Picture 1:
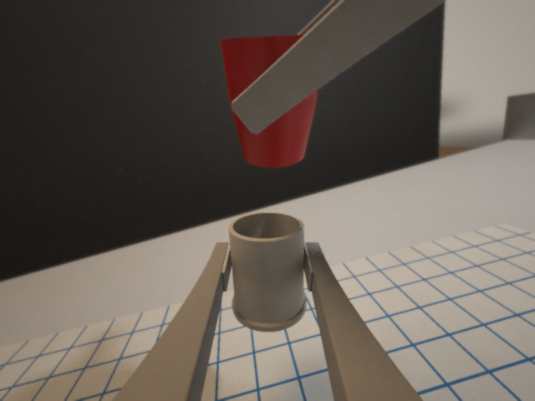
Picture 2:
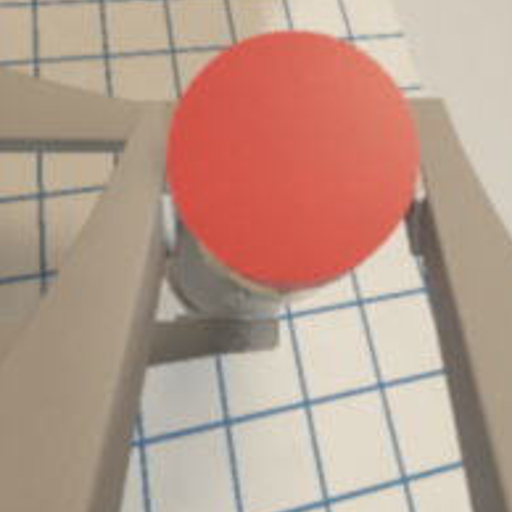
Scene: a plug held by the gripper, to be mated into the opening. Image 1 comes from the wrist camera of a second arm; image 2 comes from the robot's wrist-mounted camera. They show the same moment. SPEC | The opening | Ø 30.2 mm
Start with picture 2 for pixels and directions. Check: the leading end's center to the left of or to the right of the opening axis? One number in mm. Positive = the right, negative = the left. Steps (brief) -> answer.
Leading end at (293, 206), opening at (275, 216)
Gap along the axis ≈ 31.3 mm
Pushed straight in, it lands at (251, 237)
Its miss has a component of 23.5 px to the left
Scale that way ≈ 4.74 px/mm
Offset = 23.5 / 4.74 = 5.0 mm
Answer: -5.0
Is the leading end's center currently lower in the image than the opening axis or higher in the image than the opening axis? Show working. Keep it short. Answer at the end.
Leading end at (293, 206), opening at (275, 216)
Gap along the axis ≈ 31.3 mm
Pushed straight in, it lands at (251, 237)
Its miss has a component of 22.5 px toward the bottom of the picture
Scale that way ≈ 5.1 px/mm
Offset = 22.5 / 5.1 = 4.4 mm
Answer: Lower
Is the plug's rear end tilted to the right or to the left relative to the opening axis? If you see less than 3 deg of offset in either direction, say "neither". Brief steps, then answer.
Leading end at (293, 206)
30 mm back along its center line: (293, 162)
If it were straight, that would be at (352, 162)
The difference has a component of 57.5 px to the left
At about 7.06 px/mm, that's 57.5 / 7.06 = 8.1 mm
Its rear end leans asin(8.1 / 30) = 16° that way, so its leading end points to the right
Answer: Left
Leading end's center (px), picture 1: (274, 154)
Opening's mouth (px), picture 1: (266, 224)
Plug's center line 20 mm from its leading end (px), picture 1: (273, 101)
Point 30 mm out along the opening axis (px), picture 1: (263, 157)
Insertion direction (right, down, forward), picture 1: [0.03, 0.96, 0.29]
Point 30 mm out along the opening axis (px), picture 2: (318, 183)
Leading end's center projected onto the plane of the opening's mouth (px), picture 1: (276, 228)
